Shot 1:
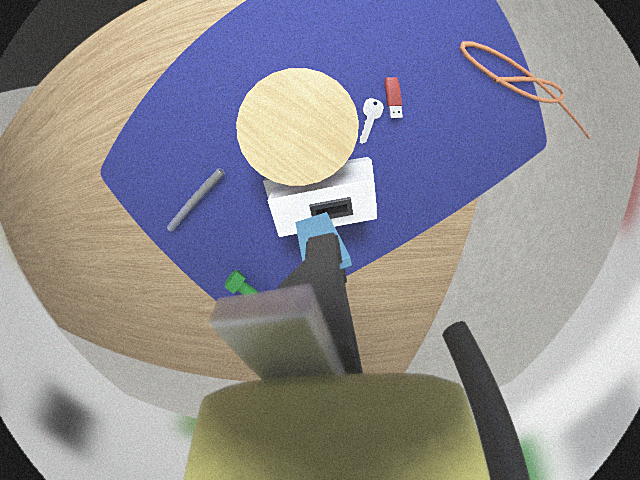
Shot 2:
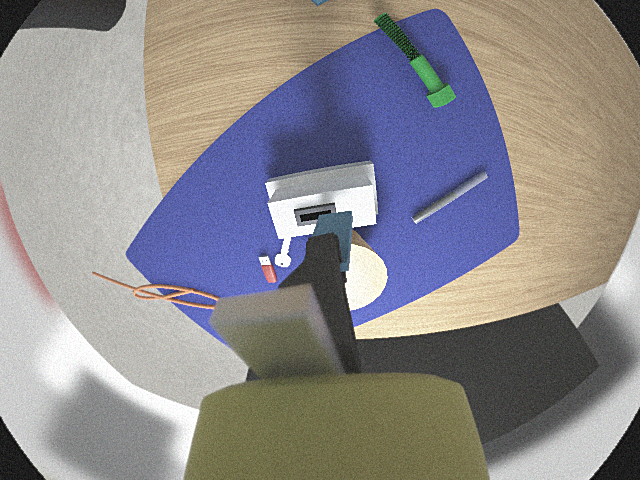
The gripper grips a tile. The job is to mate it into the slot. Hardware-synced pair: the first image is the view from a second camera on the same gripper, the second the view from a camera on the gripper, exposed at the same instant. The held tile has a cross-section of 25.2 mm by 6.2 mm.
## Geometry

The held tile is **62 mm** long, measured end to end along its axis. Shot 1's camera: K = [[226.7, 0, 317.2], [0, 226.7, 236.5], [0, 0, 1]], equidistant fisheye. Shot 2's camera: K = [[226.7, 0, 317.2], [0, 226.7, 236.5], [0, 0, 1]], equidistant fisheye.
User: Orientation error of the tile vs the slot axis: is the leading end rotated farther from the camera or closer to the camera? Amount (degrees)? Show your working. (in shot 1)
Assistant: If it were straight, the tile would be seen about 26° from end-on
It's seen about 25° from end-on
Its tail end leans 26 - 25 = 1° closer to the camera, so its leading end points farther from the camera
Answer: 1° farther
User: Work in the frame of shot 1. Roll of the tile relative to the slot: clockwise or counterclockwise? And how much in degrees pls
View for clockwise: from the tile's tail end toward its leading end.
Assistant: 3° counterclockwise
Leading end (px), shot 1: (311, 220)
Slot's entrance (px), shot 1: (331, 210)
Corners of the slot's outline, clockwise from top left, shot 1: (315, 210), (346, 204), (348, 211), (316, 217)
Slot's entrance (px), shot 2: (315, 215)
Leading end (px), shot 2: (336, 216)
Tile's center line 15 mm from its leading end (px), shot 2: (334, 225)
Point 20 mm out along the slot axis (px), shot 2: (314, 227)
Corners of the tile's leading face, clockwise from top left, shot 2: (319, 215), (351, 210), (353, 217), (321, 222)
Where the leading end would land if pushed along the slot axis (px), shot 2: (335, 211)
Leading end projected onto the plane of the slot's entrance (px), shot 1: (311, 215)
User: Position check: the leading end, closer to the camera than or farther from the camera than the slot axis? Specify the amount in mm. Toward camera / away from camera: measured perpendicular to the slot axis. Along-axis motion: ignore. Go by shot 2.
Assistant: 3.9 mm closer
